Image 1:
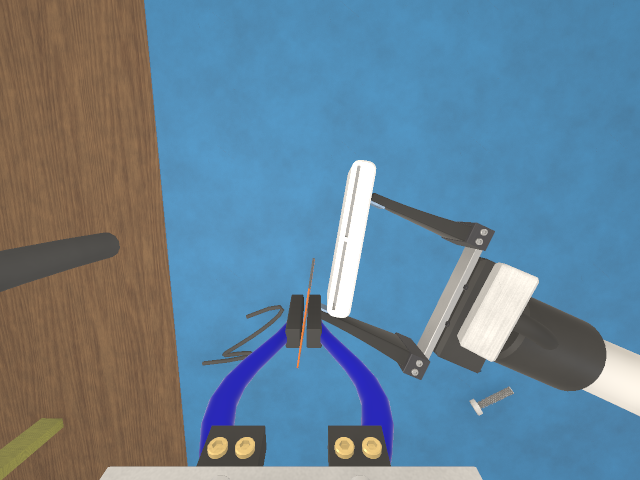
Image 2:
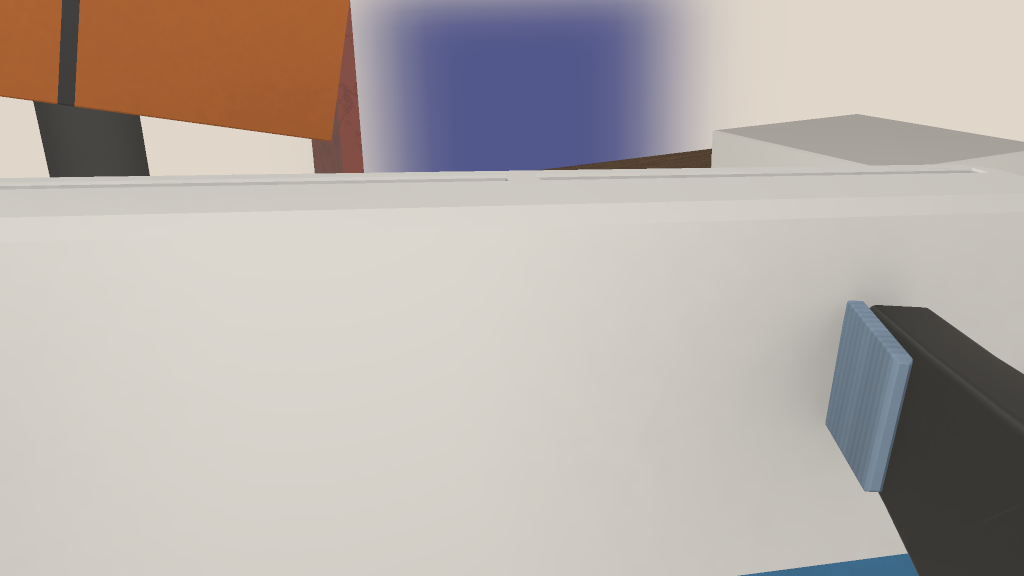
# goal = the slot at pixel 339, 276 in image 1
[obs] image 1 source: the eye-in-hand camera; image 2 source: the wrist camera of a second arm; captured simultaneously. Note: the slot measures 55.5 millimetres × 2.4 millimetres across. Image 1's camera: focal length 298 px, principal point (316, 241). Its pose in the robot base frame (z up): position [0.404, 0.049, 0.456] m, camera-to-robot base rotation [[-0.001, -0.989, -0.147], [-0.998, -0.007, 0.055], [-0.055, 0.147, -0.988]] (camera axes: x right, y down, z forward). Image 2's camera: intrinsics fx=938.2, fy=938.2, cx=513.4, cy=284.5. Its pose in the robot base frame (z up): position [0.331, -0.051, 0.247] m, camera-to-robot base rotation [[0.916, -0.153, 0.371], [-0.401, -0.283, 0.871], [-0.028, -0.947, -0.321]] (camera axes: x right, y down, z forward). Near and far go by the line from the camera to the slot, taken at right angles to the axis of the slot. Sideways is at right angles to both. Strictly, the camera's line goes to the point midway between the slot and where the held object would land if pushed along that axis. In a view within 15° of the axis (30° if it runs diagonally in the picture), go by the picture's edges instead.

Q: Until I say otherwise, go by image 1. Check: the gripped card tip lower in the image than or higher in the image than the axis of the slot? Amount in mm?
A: lower, 12.4 mm
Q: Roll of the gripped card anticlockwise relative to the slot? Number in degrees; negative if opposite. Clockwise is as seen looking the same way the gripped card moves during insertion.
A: 1
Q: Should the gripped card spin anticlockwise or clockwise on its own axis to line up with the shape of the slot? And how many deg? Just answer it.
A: clockwise, 1°
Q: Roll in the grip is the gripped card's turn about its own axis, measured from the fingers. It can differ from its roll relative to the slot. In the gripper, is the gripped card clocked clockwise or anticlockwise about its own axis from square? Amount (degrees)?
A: clockwise, 8°
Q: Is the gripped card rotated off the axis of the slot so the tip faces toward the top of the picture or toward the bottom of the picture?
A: down
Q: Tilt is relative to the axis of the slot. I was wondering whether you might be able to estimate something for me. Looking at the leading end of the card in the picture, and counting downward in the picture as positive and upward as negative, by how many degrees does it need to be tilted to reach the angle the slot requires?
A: -8°
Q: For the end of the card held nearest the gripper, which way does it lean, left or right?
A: right
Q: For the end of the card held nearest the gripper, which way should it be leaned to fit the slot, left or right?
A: left
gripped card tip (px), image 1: (309, 292)
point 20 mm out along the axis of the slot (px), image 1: (340, 281)
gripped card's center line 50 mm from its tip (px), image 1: (307, 302)
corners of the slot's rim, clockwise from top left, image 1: (344, 241), (347, 242), (335, 310), (332, 309)
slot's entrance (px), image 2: (236, 182)
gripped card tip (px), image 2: (92, 108)
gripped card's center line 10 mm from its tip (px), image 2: (97, 19)
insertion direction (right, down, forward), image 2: [-0.04, 0.95, 0.32]
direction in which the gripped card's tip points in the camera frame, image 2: [-0.18, 0.94, 0.28]
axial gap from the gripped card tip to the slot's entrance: 4.2 mm
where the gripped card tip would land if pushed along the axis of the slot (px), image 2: (96, 144)
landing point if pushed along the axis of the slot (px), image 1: (309, 291)
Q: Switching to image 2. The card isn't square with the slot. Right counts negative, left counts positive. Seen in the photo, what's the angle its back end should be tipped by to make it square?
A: 9°
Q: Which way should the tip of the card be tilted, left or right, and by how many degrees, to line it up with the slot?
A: Right, 9 degrees
